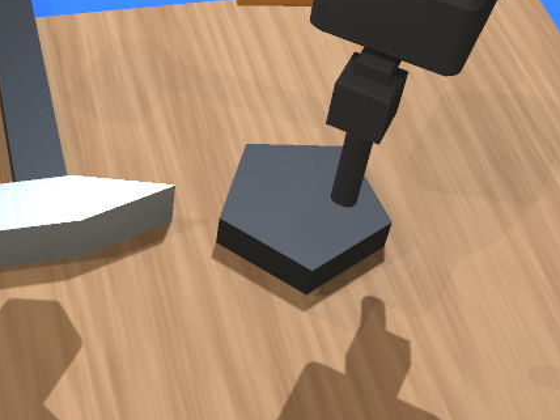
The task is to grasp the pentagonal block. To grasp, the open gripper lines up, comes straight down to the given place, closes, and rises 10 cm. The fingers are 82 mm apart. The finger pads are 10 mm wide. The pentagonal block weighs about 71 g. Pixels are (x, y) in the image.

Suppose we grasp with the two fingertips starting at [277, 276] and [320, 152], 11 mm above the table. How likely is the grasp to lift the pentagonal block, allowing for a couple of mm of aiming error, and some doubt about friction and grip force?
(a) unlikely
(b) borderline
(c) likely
b
